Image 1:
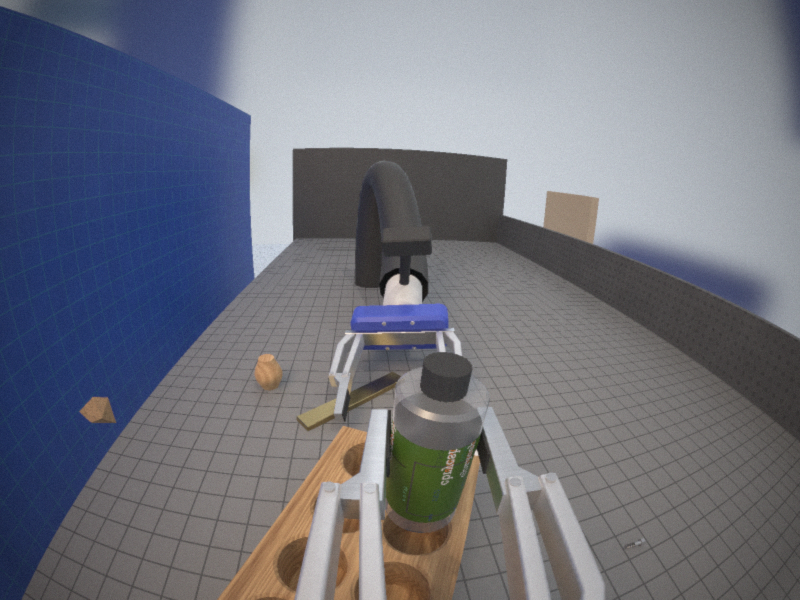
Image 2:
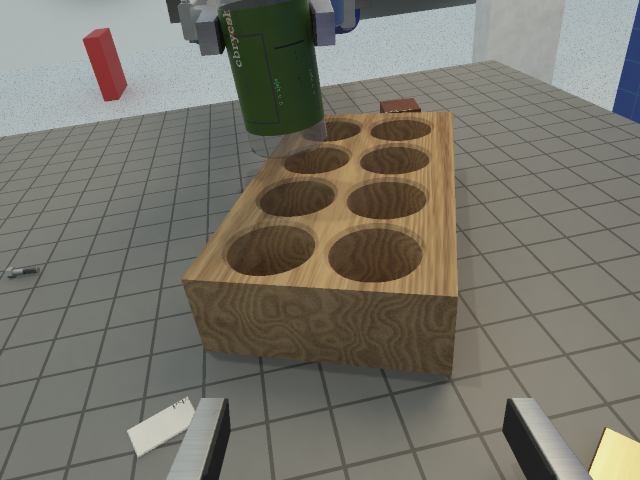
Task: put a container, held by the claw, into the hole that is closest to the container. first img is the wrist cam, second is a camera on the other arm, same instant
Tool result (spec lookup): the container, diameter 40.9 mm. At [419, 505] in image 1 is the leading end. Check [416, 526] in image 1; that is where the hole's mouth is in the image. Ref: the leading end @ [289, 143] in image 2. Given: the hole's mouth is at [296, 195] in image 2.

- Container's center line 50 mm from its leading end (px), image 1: [432, 447]
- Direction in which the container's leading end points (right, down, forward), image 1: [-0.08, 0.93, 0.35]
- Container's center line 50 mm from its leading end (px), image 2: [270, 44]
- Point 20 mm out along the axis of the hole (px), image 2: [291, 162]
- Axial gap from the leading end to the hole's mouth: 29 mm
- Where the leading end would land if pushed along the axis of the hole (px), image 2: [296, 192]
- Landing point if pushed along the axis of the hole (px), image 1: [416, 530]

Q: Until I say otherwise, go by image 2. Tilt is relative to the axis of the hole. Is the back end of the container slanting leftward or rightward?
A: It slants leftward.

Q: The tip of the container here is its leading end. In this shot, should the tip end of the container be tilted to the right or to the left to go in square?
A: It should be tilted to the left.

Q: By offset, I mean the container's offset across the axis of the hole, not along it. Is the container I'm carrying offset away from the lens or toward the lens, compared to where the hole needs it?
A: It's offset away from the lens.

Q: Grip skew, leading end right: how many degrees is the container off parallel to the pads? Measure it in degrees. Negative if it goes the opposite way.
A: 5
